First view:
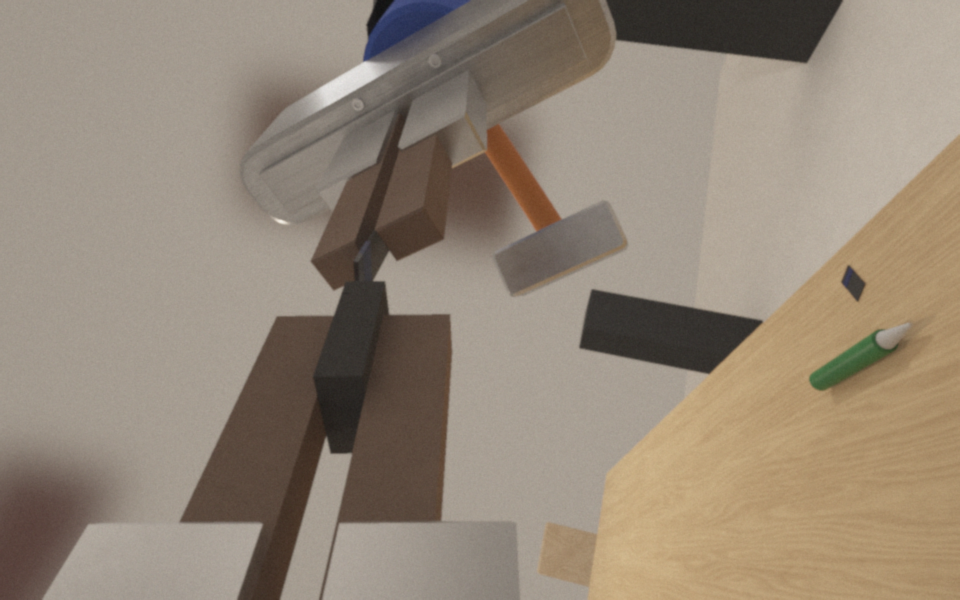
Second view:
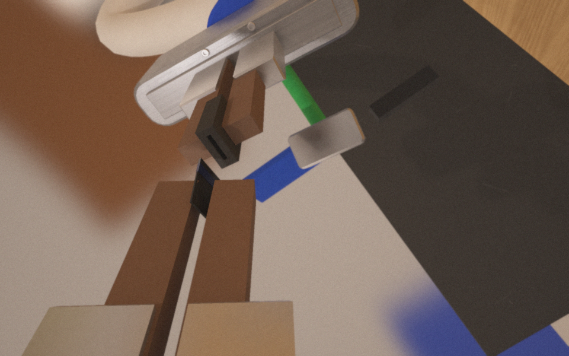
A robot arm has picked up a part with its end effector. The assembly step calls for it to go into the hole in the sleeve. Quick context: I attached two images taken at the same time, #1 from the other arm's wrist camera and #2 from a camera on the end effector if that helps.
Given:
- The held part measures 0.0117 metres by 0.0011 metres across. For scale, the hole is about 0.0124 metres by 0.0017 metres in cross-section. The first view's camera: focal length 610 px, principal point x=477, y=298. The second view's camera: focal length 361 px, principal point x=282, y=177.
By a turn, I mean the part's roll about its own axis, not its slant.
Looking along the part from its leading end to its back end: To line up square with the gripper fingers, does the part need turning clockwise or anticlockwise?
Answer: Anticlockwise
